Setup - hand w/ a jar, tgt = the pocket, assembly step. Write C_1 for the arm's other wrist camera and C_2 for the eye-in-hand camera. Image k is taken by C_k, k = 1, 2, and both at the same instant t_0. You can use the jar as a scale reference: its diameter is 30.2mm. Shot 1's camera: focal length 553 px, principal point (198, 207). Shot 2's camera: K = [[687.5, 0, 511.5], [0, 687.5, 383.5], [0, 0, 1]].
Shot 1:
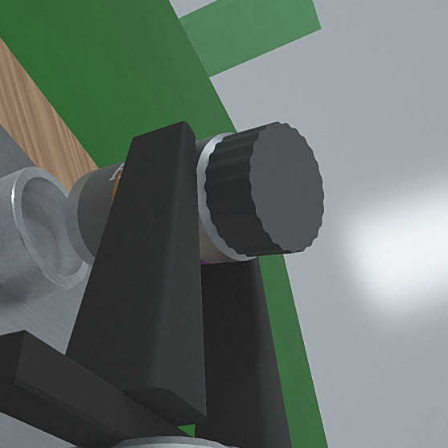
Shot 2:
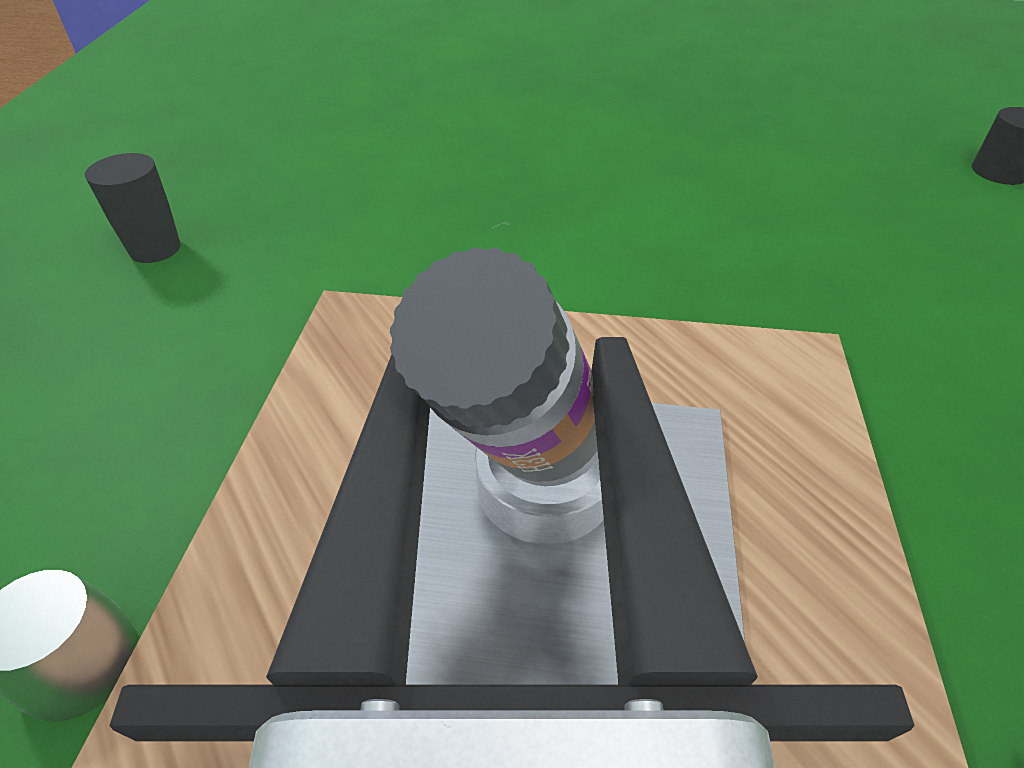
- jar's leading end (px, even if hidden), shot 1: (104, 220)
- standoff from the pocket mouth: 17.8 mm
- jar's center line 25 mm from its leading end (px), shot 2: (526, 397)
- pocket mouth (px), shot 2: (546, 455)
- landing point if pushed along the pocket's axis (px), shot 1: (53, 240)
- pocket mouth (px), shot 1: (55, 225)
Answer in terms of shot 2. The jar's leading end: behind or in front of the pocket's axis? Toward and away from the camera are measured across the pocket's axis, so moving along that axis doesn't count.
in front
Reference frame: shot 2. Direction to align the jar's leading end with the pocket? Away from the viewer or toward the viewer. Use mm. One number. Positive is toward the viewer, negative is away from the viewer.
-5.5
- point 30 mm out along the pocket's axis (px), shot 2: (551, 377)
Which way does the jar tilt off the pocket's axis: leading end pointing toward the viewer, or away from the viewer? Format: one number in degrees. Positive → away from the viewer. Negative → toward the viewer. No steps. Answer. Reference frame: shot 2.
26
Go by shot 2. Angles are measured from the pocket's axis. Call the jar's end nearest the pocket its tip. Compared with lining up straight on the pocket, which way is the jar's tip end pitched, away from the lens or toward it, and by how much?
Away from the lens, 26°
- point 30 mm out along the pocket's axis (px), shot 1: (140, 192)
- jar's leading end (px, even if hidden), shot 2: (550, 427)
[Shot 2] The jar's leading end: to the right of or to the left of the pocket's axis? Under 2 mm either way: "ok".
ok
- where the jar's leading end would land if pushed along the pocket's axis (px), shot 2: (547, 471)
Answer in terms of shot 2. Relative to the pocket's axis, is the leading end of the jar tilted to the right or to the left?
right
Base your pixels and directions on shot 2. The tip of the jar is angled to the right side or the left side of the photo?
It is angled to the right side.
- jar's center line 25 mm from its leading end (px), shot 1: (163, 209)
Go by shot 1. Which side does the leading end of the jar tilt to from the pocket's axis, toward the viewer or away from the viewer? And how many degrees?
28° away
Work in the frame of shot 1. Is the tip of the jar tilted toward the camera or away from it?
away
